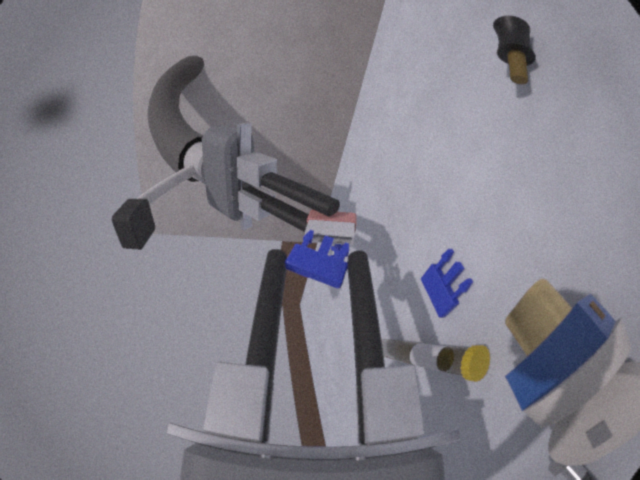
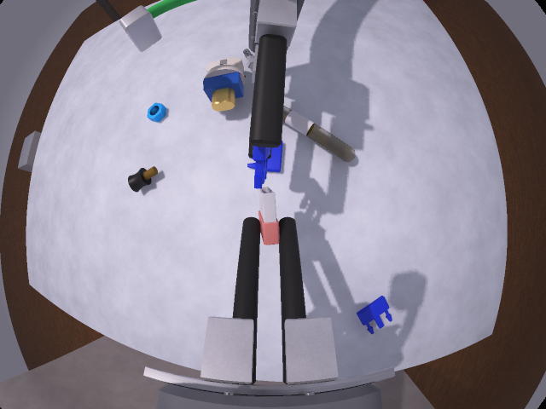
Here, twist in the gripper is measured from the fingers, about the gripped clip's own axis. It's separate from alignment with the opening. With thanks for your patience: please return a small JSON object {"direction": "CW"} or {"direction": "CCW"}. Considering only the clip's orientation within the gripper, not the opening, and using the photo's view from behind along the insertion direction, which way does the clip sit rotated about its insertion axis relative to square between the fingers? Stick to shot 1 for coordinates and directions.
{"direction": "CW"}
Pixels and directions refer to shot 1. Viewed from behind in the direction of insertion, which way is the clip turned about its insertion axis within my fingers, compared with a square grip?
Clockwise
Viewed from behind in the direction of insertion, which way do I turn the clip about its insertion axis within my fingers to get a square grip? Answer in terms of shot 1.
Anticlockwise
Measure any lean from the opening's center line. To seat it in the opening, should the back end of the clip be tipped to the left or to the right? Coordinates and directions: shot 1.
right
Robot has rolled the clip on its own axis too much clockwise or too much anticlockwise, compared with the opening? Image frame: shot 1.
clockwise
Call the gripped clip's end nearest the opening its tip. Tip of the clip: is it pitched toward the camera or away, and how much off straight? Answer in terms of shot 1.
Toward, 8°
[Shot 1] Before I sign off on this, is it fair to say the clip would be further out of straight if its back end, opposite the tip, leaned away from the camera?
Yes
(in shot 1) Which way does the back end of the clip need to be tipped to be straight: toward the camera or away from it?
The back end needs to be tipped toward the camera.
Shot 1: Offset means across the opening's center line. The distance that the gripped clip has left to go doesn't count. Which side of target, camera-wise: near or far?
Near.
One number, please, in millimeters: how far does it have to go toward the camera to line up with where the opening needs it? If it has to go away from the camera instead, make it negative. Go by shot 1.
-3.3 mm
